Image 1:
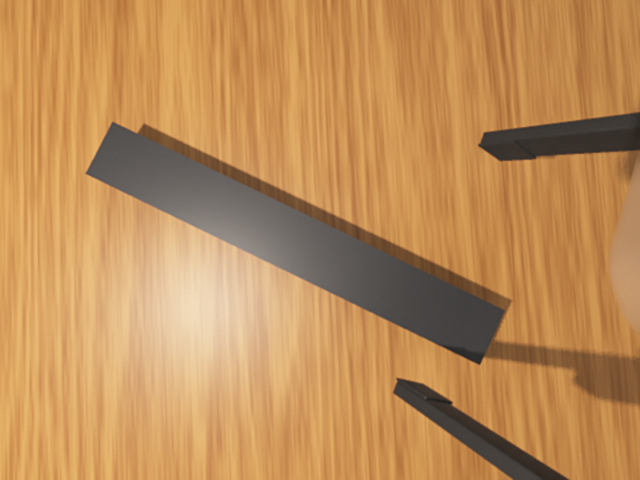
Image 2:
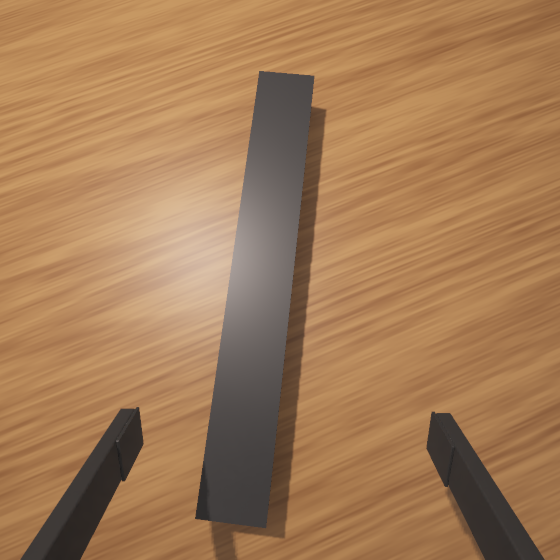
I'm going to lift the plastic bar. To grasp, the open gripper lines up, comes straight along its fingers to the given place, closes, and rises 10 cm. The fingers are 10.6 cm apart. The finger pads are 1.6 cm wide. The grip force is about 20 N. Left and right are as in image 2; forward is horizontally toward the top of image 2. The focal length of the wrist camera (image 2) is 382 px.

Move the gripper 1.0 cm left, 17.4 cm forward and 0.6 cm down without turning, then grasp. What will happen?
The fingers miss it, and close on air.
